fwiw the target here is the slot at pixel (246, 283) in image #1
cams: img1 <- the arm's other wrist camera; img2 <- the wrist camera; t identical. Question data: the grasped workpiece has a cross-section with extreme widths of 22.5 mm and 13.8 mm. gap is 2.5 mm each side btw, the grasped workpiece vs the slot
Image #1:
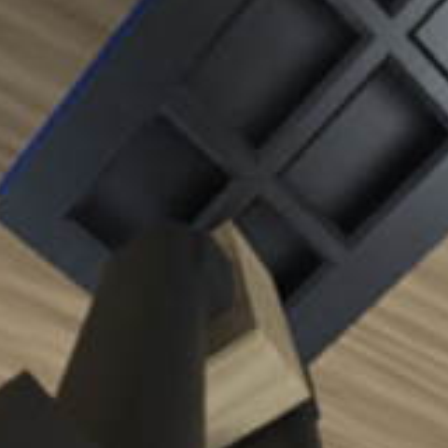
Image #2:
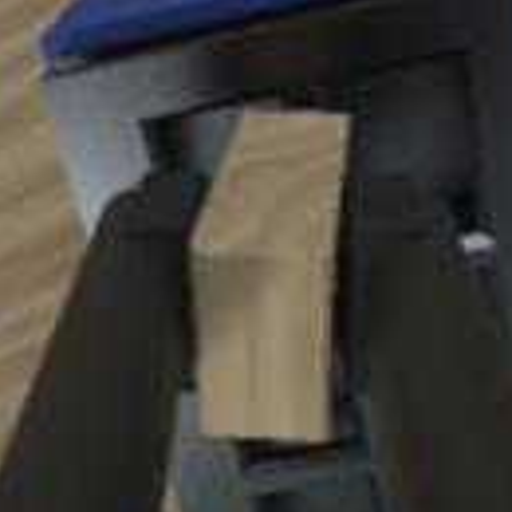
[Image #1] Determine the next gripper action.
Swing the grasped workpiece's rear end 4 deg left and 4 deg to the near side, pivoting on its tip. Roll it 13 deg counterclockwise, as seen from its rear end. Move the grasped workpiece 9 mm right and 4 mm to the far side. Then slide it straight in.
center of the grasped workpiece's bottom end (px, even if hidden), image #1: x=201, y=279
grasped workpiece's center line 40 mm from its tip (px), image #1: x=217, y=393
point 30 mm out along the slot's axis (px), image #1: x=254, y=346
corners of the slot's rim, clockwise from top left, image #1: x=259, y=203, x=326, y=265, x=234, y=355, x=168, y=301
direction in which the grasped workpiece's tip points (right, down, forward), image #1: [-0.07, -0.50, 0.86]
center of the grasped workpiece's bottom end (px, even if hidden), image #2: x=296, y=189
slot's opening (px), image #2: x=237, y=201
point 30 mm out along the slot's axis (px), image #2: x=229, y=293
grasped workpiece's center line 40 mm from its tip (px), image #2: x=264, y=332
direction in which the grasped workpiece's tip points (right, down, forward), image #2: [0.10, -0.44, 0.89]
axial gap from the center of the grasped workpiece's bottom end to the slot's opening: 8 mm
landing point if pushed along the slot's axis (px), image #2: x=295, y=168
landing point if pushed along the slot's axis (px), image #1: x=201, y=265
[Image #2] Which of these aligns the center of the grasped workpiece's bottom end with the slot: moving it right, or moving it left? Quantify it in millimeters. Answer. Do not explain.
left, 8 mm
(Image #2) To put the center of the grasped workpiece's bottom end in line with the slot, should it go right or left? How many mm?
left, 8 mm
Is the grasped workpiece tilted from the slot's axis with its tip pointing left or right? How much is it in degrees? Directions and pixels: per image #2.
right, 6 deg
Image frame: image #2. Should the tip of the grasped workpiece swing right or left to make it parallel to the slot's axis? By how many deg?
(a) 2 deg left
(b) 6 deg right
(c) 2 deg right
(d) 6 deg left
d
